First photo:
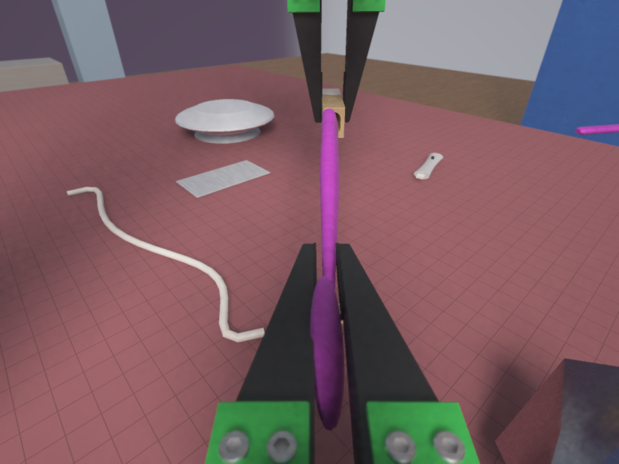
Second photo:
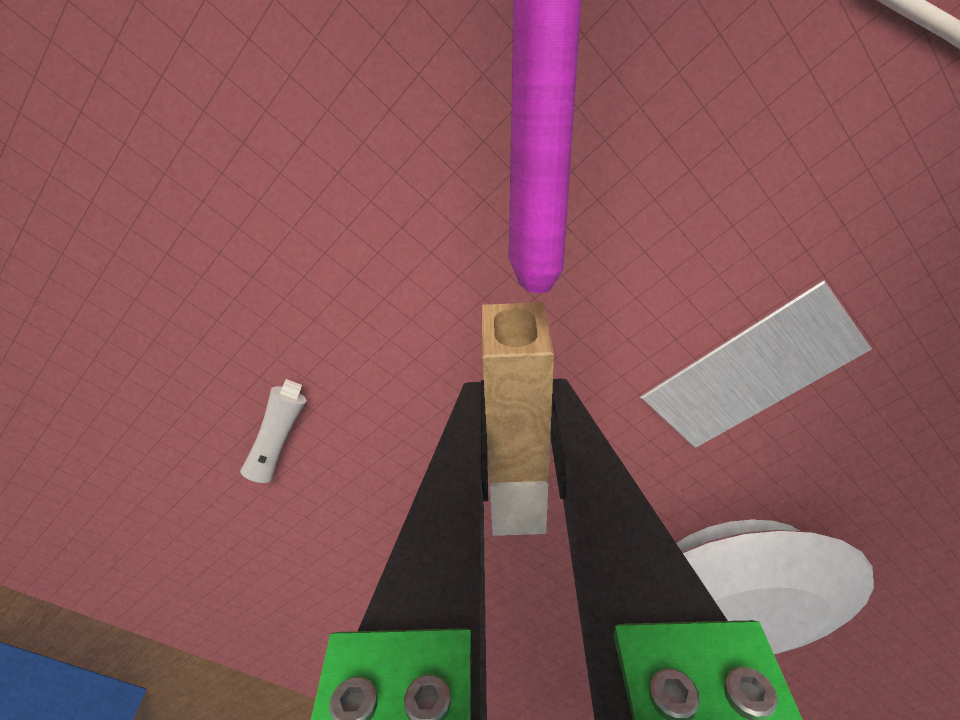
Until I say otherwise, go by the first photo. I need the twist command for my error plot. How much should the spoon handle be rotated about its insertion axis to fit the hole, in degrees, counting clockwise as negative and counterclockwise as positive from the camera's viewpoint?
-16°
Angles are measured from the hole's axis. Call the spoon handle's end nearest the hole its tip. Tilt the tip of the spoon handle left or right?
Left
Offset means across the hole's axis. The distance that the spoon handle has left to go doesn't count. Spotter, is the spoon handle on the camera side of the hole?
Yes
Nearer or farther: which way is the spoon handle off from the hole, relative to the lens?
Nearer
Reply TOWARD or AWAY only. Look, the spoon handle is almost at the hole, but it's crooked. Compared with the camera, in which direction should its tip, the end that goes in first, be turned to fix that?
AWAY
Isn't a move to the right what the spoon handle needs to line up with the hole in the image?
Yes
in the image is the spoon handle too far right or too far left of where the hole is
too far left
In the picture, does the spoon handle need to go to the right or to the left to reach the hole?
It needs to go to the right.
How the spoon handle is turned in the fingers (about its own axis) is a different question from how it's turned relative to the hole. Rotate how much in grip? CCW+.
-16°
